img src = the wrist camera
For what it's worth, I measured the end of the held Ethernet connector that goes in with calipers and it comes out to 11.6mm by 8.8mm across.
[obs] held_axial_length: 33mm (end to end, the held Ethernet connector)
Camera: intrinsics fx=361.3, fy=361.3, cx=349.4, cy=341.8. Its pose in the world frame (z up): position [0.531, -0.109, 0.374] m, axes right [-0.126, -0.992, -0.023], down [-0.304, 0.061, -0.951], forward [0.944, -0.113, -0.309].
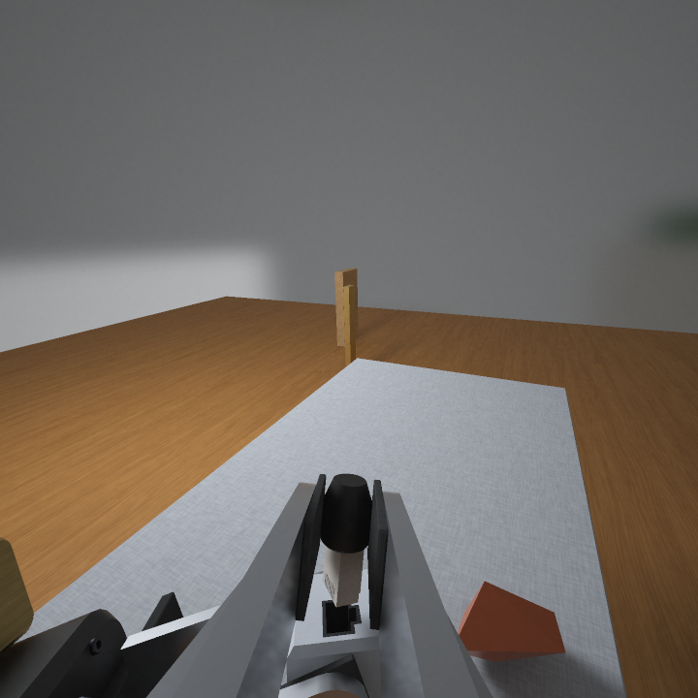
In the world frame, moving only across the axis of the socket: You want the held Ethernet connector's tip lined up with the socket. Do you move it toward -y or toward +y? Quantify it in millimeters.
0.7 mm +y
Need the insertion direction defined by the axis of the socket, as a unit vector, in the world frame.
[-0.30, 0.02, -0.95]
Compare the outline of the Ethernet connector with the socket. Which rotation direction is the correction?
Clockwise
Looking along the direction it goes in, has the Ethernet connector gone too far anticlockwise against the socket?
Yes
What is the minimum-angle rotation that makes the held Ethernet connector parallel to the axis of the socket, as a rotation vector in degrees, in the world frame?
[-7, 0, 2]
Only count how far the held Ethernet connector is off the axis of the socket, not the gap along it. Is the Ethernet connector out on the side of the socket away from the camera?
No
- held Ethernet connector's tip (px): (339, 591)
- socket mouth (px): (337, 616)
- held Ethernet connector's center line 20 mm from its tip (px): (345, 522)
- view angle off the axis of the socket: 53 deg
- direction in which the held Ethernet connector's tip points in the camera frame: [-0.09, 1.00, -0.01]
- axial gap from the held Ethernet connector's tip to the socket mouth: 8.1 mm
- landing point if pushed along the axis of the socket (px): (340, 619)
